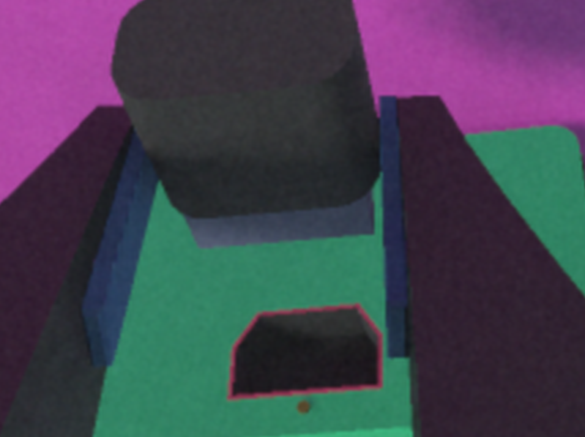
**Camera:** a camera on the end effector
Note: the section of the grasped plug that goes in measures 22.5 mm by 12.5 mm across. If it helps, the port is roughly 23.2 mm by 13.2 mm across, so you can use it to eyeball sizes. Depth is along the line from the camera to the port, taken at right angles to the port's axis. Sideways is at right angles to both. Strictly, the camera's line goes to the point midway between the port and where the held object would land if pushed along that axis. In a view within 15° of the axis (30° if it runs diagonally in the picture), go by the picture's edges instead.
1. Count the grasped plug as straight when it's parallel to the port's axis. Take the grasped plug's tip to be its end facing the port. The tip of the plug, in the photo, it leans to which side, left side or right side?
left
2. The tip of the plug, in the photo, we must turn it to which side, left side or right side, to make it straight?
right
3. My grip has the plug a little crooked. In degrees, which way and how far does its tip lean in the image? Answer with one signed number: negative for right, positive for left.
2.7°
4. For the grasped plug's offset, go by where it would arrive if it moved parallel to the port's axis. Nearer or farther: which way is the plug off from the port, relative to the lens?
Nearer
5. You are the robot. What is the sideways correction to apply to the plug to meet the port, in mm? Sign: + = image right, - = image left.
-6.5 mm
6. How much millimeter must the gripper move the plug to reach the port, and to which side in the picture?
6.5 mm to the left
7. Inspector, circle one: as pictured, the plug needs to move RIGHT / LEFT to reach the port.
Left
